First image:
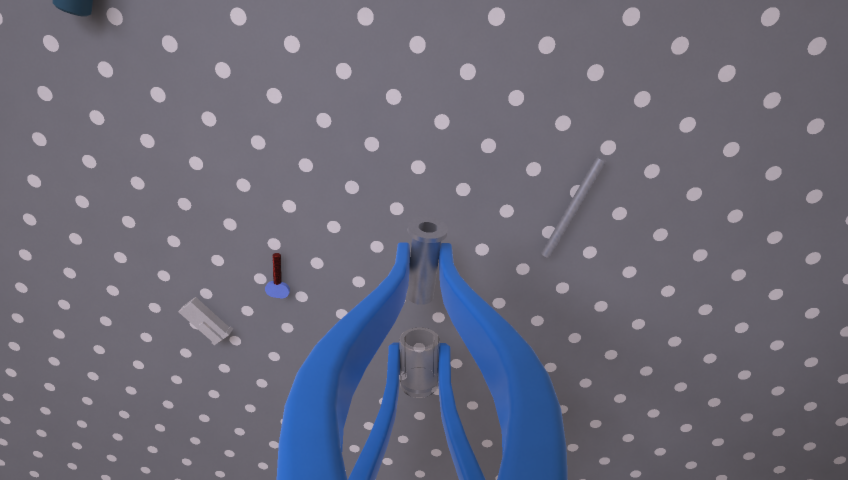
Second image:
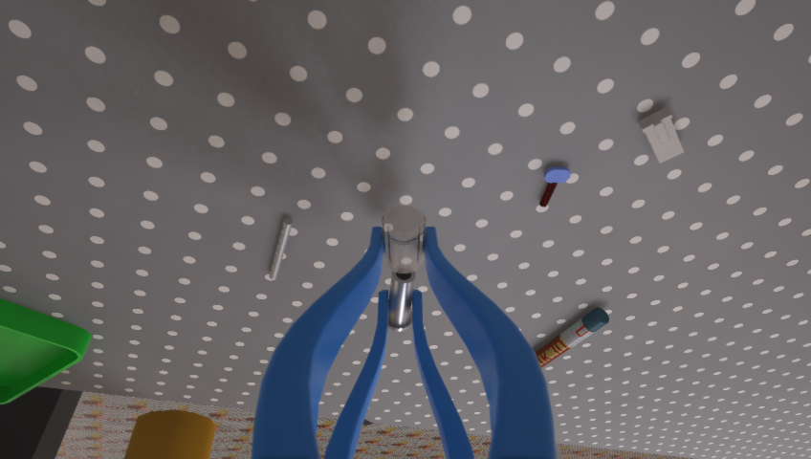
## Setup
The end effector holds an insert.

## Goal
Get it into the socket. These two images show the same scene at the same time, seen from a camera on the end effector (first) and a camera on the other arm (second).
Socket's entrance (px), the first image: (419, 338)
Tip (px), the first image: (420, 295)
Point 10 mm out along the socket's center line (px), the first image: (419, 318)
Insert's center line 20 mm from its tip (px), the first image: (424, 256)
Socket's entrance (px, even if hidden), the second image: (403, 257)
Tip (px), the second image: (403, 274)
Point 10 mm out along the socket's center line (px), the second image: (403, 270)
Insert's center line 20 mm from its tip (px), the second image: (400, 302)
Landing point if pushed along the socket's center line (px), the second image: (403, 250)
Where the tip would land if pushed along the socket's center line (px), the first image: (419, 333)
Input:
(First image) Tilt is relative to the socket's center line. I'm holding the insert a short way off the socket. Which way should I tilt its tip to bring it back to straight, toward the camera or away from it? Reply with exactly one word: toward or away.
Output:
toward
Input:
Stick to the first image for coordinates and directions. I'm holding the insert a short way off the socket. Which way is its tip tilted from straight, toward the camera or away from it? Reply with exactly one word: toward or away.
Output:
away
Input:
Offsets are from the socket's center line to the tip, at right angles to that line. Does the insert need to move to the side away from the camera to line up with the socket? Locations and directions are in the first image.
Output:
No
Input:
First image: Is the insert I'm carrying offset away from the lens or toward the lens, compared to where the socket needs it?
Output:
It's offset away from the lens.
